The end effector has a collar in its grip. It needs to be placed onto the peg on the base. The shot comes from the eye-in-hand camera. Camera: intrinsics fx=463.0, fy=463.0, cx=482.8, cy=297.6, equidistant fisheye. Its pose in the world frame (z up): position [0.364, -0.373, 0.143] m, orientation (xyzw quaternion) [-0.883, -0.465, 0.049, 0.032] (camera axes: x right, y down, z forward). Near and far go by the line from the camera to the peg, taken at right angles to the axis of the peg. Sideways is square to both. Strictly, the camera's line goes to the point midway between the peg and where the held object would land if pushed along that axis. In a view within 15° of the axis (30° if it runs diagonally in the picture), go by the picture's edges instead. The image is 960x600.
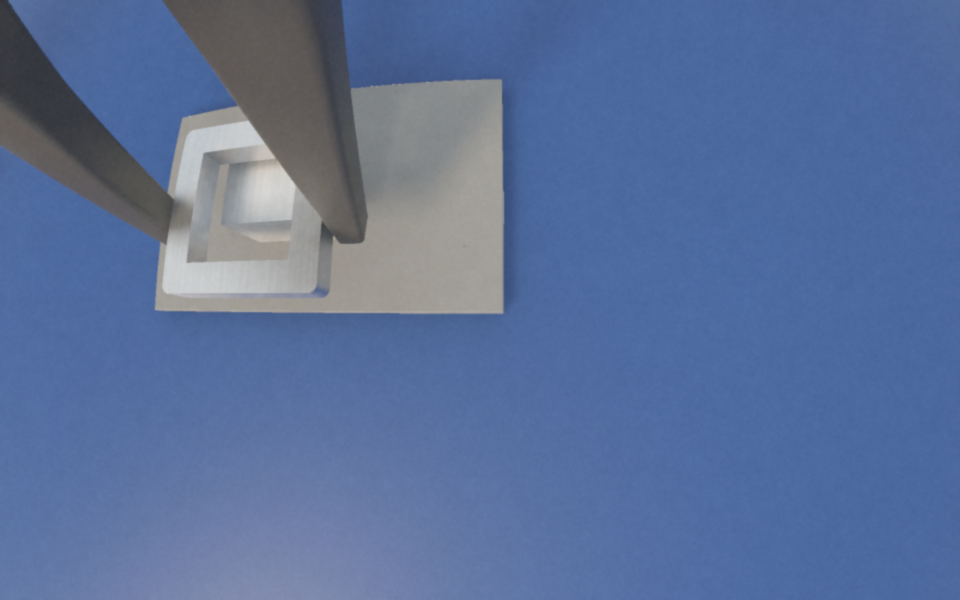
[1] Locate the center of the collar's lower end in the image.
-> (257, 212)
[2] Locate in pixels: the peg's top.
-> (269, 170)
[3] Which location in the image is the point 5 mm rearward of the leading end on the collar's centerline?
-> (246, 205)
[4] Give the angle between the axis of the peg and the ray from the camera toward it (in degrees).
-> 36.7°
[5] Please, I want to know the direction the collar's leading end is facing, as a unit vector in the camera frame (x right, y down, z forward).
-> [0.02, 0.13, 0.99]
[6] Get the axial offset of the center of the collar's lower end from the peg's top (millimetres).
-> 2.5 mm
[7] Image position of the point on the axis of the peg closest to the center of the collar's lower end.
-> (264, 167)
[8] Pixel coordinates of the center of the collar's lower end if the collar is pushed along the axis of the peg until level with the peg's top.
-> (262, 214)
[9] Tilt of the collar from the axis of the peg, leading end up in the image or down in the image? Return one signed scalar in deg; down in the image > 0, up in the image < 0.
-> 2.4
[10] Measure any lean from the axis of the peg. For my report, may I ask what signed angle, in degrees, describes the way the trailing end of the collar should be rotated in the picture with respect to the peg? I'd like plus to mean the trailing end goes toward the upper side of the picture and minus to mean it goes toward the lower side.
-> -2.4°
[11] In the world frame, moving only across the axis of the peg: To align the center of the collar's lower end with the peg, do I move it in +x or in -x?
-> -x
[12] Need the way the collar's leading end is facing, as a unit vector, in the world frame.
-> [0.00, -0.04, -1.00]
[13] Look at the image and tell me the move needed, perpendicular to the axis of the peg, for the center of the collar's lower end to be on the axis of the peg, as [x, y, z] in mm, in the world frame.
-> [-8.8, 6.5, 0.0]
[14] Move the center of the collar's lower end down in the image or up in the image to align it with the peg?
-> Up
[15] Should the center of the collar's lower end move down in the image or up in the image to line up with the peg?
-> Up
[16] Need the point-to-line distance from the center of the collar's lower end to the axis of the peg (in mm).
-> 10.9 mm
